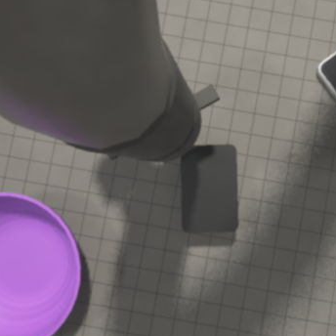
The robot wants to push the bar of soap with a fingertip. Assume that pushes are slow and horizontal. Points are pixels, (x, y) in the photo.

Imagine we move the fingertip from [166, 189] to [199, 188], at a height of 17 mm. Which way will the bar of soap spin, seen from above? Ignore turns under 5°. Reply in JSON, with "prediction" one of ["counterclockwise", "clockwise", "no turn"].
{"prediction": "no turn"}

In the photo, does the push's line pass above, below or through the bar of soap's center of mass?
Through it

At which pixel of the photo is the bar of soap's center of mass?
[210, 187]

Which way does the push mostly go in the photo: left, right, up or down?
right
